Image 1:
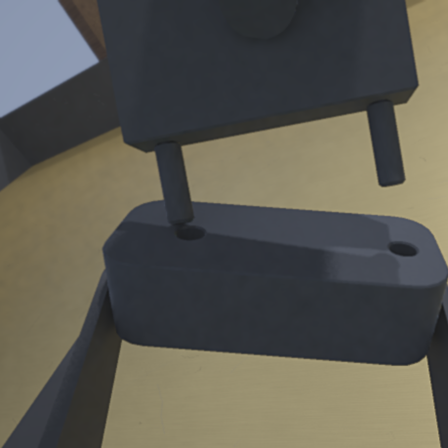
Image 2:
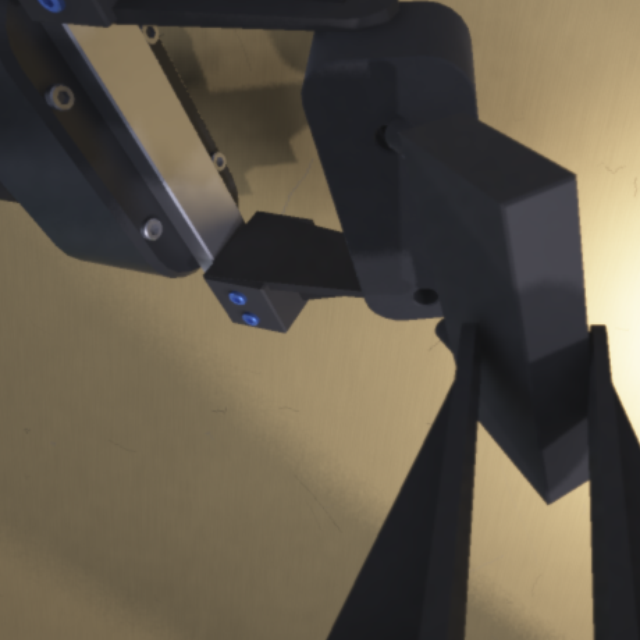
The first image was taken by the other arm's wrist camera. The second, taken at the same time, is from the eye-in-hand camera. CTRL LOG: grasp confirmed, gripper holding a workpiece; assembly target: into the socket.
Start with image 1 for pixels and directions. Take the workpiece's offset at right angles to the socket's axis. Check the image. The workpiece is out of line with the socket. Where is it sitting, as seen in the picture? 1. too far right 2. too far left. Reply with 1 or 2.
2
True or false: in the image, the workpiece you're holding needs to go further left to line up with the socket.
False
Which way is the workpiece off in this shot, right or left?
It's off to the left.
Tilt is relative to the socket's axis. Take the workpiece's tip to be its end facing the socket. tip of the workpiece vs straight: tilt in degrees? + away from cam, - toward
-28°
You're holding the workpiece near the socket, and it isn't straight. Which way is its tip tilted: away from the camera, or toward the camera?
toward
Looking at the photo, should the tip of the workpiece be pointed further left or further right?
It should be pointed further left.
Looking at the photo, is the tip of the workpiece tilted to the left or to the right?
To the right.
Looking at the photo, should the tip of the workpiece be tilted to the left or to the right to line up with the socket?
To the left.
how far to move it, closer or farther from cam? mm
closer, 3 mm
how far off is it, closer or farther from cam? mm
farther, 3 mm
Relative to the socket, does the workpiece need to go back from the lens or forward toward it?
Forward toward the lens, 3 mm.
